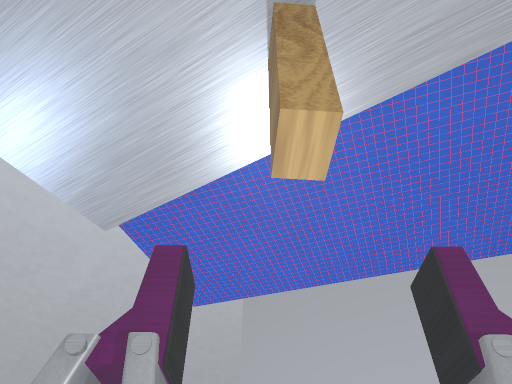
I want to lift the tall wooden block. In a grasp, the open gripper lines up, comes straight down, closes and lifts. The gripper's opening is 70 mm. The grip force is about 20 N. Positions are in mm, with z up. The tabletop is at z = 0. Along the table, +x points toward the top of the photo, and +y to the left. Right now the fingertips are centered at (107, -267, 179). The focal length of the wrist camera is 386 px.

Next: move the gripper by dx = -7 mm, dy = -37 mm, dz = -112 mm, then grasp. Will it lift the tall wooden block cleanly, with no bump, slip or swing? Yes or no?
No

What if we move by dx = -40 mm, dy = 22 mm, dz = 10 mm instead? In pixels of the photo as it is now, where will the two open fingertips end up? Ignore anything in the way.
(140, 352) and (334, 353)

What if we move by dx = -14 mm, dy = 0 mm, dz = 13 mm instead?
(191, 327) and (418, 328)

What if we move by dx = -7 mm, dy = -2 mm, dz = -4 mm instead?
(201, 268) and (416, 269)
